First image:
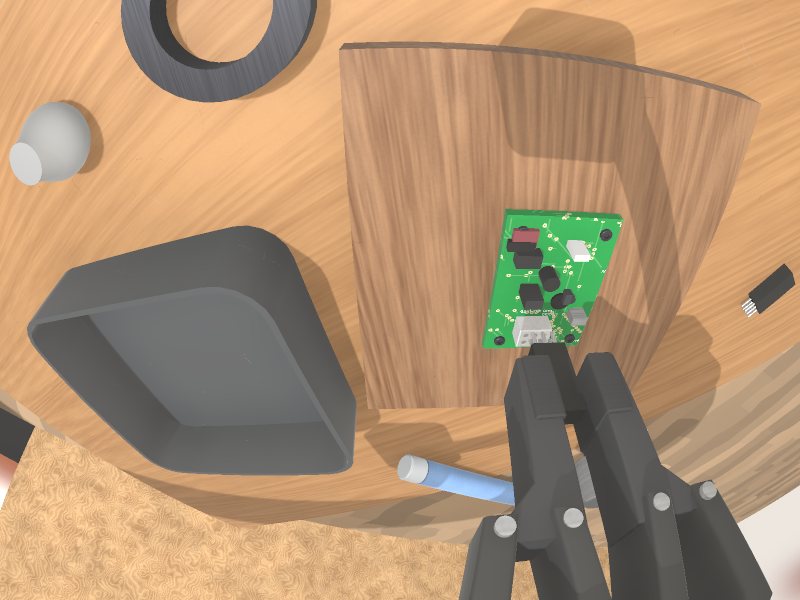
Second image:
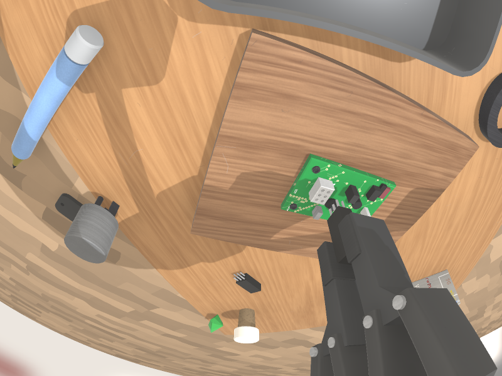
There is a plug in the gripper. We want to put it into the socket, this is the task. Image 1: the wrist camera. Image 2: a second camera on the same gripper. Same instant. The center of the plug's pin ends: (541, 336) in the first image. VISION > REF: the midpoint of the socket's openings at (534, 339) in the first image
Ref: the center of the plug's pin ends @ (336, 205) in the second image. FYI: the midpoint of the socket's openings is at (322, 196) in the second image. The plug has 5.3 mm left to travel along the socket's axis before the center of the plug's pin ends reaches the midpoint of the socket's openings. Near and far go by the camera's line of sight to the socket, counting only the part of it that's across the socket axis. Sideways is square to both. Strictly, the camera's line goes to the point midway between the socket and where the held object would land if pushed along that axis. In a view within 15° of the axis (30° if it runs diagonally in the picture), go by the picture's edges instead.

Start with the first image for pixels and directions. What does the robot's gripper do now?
Shift the plug 3 mm left and 7 mm away from the camera. Then push it straight in.

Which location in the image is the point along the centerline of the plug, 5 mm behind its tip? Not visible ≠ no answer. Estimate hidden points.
(544, 347)

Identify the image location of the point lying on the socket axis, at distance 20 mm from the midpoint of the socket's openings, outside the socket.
(547, 383)

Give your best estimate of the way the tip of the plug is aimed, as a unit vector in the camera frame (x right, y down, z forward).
[0.00, -0.65, 0.76]

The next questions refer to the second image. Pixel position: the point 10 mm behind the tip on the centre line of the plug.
(340, 219)

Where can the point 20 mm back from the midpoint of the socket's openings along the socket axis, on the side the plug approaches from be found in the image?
(330, 224)

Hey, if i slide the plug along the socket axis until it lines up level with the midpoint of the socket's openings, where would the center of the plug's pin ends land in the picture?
(333, 198)

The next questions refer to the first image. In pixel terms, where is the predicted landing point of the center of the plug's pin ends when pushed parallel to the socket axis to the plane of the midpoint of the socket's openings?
(537, 325)
